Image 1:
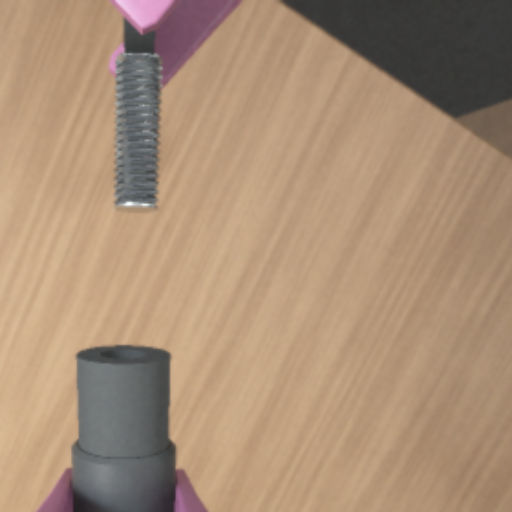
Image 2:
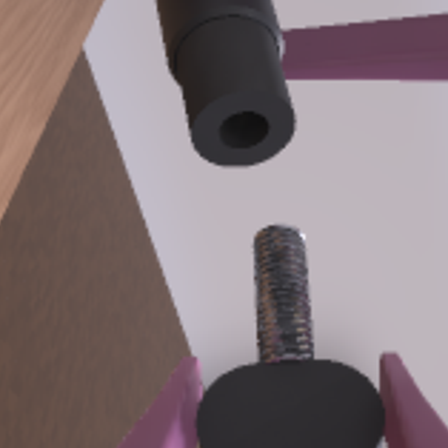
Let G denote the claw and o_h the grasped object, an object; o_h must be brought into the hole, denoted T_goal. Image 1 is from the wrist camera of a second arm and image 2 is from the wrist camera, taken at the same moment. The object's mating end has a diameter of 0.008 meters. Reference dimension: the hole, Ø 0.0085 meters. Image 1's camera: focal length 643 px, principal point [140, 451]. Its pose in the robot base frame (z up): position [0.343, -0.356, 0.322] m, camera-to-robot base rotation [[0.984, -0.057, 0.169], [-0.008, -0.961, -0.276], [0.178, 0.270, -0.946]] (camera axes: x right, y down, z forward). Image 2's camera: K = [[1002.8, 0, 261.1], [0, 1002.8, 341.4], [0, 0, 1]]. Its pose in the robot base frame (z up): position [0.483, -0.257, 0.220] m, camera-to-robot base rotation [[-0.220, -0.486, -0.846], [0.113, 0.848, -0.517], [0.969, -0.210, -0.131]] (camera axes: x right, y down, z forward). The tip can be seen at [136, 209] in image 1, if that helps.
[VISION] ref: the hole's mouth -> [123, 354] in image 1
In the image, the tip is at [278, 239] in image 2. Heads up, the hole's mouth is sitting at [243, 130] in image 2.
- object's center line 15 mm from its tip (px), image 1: [137, 114]
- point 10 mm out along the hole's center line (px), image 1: [123, 299]
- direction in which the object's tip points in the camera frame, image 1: [-0.02, 0.98, 0.21]
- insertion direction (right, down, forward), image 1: [0.00, 0.94, 0.34]
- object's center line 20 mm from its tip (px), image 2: [285, 352]
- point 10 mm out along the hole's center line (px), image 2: [254, 175]
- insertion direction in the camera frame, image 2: [-0.18, -0.83, 0.53]
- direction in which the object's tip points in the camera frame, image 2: [-0.04, -0.84, 0.54]
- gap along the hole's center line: 25.1 mm
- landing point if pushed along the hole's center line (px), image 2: [249, 119]
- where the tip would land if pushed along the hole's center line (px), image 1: [135, 355]

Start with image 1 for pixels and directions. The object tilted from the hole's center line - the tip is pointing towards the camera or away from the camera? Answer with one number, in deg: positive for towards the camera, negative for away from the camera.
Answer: 8.0

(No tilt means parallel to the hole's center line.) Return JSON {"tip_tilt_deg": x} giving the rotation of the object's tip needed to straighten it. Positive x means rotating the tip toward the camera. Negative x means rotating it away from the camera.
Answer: {"tip_tilt_deg": -8.0}

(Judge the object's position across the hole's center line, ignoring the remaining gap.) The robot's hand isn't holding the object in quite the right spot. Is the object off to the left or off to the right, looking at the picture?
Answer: It's off to the right.

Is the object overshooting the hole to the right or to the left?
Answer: right

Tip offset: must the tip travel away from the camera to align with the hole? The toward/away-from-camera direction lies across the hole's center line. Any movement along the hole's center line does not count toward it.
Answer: yes

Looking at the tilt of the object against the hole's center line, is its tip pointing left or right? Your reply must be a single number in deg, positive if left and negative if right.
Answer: 1.2
